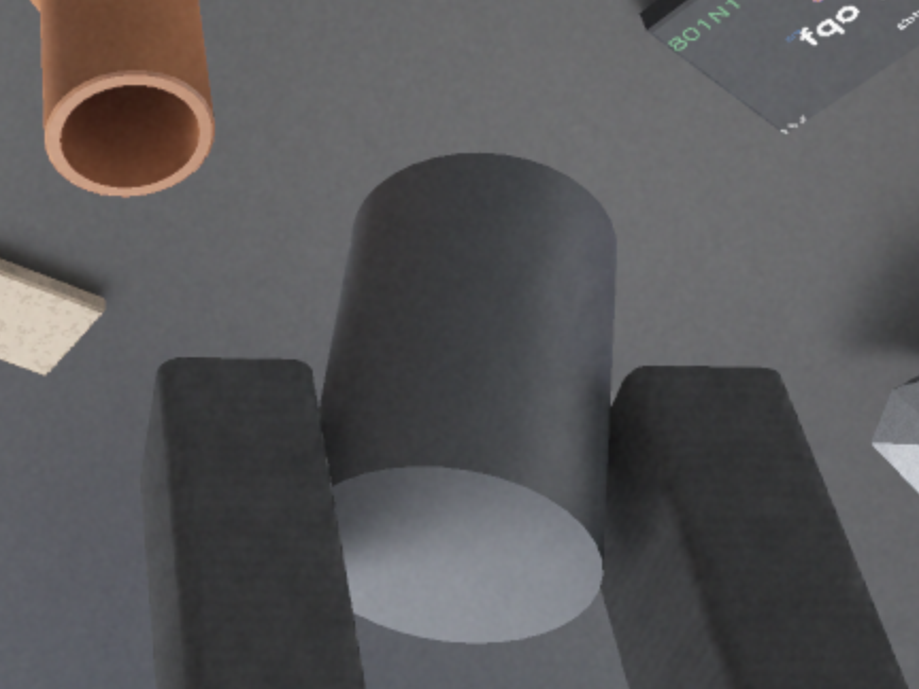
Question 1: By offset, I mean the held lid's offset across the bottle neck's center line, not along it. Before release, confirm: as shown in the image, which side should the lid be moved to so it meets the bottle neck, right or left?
Left

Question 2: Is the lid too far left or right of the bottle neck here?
right

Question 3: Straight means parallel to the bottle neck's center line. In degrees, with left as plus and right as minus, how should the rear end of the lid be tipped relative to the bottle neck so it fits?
-15°

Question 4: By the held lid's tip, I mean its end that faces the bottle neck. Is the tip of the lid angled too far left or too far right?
Too far right

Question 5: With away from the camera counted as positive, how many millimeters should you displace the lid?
-9.9 mm

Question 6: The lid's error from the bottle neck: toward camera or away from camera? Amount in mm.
Away from camera, 9.9 mm.

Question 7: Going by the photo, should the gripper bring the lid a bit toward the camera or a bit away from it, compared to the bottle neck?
A bit toward the camera, 9.9 mm.
